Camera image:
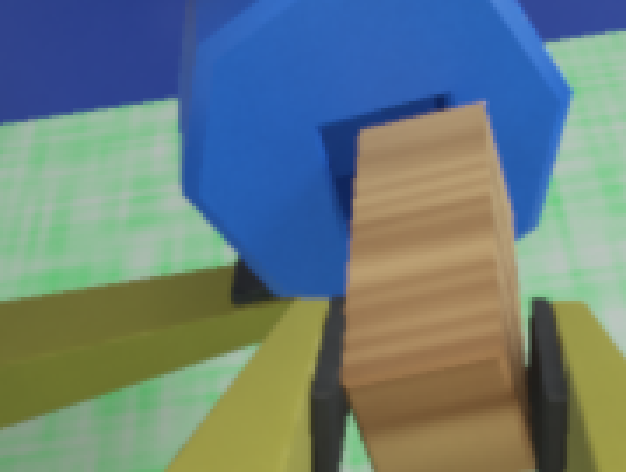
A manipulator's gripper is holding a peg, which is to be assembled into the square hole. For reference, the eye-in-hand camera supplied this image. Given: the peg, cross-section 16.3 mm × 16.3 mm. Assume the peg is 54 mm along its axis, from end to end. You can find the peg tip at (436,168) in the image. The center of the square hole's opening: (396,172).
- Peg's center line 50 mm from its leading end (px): (440,406)
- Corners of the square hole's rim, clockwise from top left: (319,131), (445,99), (469,210), (349,241)
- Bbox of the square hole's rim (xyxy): [319, 99, 469, 241]
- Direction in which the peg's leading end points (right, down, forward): [-0.01, -0.58, 0.81]
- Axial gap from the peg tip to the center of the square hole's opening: 1.5 mm
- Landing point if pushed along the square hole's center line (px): (434,163)
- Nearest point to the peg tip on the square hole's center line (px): (398,177)
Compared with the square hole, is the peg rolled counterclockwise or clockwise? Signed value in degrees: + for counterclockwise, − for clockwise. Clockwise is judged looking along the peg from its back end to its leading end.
3
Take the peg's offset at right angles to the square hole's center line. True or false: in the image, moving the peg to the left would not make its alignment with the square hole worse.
True
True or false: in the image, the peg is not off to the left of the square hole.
True
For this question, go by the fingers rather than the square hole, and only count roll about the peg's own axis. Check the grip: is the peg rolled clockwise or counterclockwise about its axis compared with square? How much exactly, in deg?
Counterclockwise, 15°
